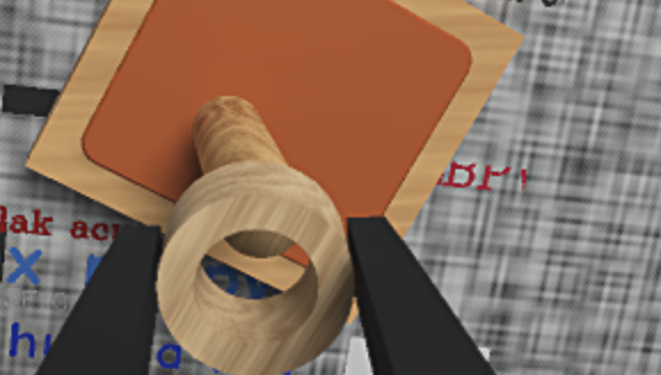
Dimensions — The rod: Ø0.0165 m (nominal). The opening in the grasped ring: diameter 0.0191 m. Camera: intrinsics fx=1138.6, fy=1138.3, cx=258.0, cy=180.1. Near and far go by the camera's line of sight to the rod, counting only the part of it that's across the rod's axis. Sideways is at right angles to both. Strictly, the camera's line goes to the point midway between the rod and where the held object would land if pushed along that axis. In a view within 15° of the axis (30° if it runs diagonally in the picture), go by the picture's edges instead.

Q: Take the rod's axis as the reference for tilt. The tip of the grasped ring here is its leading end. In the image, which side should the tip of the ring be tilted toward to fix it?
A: Left
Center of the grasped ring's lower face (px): (254, 246)
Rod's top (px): (263, 215)
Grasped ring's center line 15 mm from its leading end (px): (255, 281)
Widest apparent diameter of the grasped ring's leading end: 180 px
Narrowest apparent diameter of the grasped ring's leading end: 168 px
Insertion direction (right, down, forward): [-0.13, -0.28, 0.95]
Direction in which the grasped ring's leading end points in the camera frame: [-0.02, -0.30, 0.95]
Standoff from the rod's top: 1.44 cm
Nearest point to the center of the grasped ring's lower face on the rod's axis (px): (274, 241)
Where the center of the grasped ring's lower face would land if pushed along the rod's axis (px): (244, 220)
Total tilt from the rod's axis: 7°
